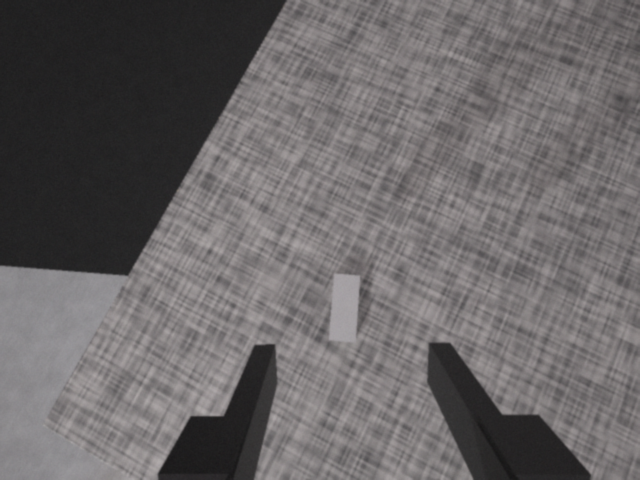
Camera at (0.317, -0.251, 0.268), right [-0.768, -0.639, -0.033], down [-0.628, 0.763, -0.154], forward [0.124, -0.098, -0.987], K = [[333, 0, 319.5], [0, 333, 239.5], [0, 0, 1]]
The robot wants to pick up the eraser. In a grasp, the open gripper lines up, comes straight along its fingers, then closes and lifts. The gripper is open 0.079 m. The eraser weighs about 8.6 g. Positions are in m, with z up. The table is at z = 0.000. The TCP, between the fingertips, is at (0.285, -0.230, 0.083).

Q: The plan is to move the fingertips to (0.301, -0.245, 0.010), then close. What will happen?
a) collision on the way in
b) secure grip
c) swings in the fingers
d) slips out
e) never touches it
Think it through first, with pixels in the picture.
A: Open fingertips: (289, 312) and (394, 311)
Their height above the table: 0.010 m
Way in: clear.
The fingers overlap it by 0.005 m from their tips.
Width at the pads: 0.020 m
Once gripped, the pads press on it about 10° from head-on.
Weight: about 8.6 g
Center of mass: (344, 307)
The pads can hold that.
Answer: b

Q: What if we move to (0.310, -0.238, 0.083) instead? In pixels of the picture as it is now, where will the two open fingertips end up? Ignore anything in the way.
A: (252, 318) and (399, 316)

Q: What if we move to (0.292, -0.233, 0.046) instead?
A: (281, 338) and (404, 337)
